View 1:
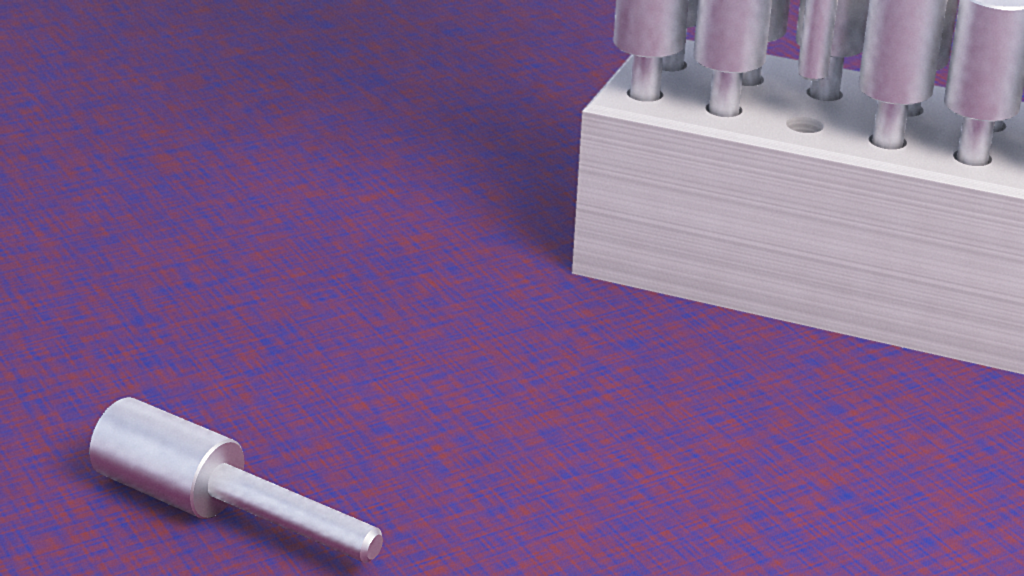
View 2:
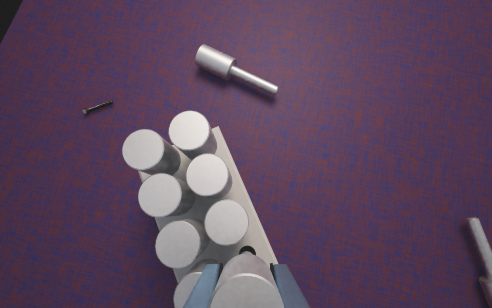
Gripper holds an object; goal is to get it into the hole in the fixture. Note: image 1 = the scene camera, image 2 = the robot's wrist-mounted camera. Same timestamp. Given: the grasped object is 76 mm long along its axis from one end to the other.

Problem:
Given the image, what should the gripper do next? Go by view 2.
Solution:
It's lined up and straight, so push it straight in.
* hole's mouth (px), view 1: [804, 124]
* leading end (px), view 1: [812, 76]
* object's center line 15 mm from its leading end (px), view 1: [818, 24]
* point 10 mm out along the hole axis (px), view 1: [809, 91]
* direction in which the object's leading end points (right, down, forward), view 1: [-0.04, 0.87, 0.50]
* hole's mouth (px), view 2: [247, 254]
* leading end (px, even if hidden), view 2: [246, 259]
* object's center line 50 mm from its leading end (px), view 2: [246, 285]
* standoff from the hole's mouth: 14 mm
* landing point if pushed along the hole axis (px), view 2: [246, 254]
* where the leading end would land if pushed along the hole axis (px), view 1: [806, 124]
